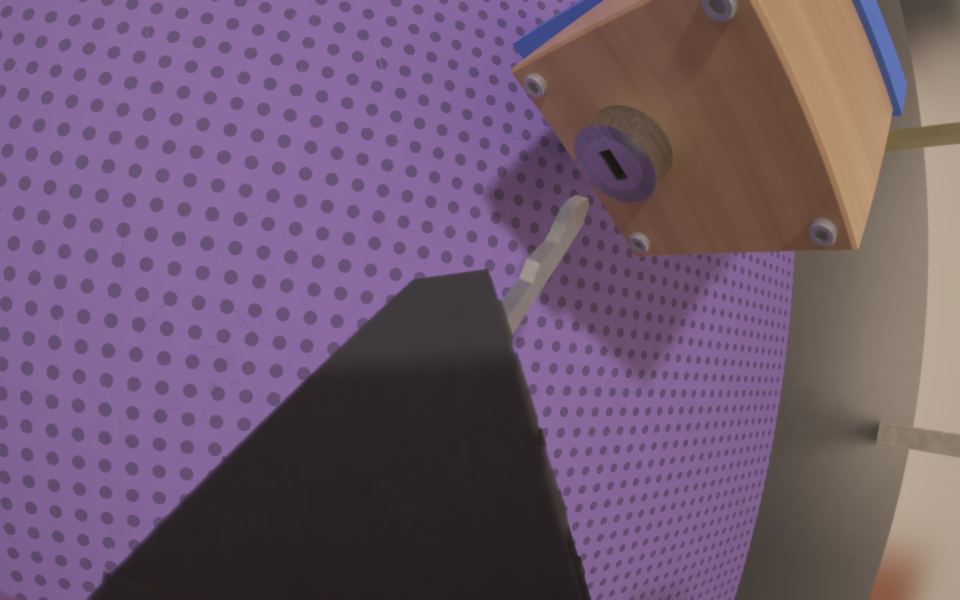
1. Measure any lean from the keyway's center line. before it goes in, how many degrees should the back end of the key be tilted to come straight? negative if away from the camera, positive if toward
-5°
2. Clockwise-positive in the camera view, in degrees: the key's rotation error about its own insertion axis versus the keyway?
33°
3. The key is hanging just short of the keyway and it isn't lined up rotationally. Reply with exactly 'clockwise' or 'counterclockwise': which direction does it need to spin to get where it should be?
counterclockwise
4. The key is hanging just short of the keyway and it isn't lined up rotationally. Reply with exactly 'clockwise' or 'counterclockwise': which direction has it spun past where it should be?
clockwise
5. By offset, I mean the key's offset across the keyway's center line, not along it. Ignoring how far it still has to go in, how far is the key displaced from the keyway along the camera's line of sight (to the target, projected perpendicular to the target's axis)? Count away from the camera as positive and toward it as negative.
+2.3 mm
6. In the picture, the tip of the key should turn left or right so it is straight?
right
